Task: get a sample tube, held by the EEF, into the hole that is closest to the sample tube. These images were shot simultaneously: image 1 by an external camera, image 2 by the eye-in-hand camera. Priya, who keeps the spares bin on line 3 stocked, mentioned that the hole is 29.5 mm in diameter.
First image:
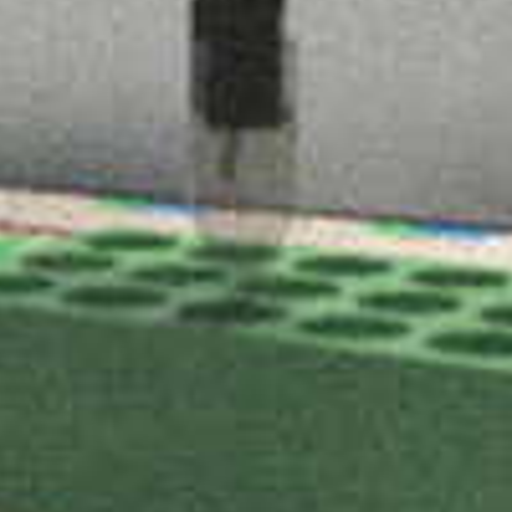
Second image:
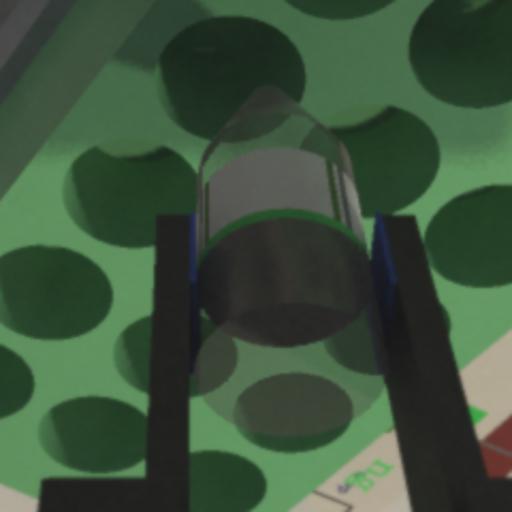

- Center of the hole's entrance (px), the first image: (230, 312)
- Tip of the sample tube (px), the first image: (240, 302)
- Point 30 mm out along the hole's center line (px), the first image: (232, 197)
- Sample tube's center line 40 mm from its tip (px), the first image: (242, 150)
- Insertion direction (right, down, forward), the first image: [-0.01, 0.97, 0.26]
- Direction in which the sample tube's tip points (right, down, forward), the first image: [0.00, 0.96, 0.26]
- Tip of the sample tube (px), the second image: (268, 99)
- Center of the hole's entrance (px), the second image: (230, 81)
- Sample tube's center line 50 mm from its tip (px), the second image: (283, 279)
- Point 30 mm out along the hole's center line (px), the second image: (234, 177)
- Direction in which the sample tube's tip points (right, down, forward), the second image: [0.02, -0.53, 0.85]
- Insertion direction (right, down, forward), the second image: [0.01, -0.53, 0.85]
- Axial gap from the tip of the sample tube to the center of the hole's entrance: 0.8 mm
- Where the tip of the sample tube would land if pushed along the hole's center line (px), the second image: (267, 96)
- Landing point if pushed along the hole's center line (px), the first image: (240, 305)
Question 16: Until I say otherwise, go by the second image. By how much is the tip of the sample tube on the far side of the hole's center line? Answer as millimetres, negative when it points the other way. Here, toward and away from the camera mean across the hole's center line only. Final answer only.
4.2
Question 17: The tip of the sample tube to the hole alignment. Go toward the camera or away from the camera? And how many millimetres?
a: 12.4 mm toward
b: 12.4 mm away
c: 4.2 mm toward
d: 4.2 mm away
c
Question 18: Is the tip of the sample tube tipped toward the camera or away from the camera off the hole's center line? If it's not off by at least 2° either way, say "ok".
ok
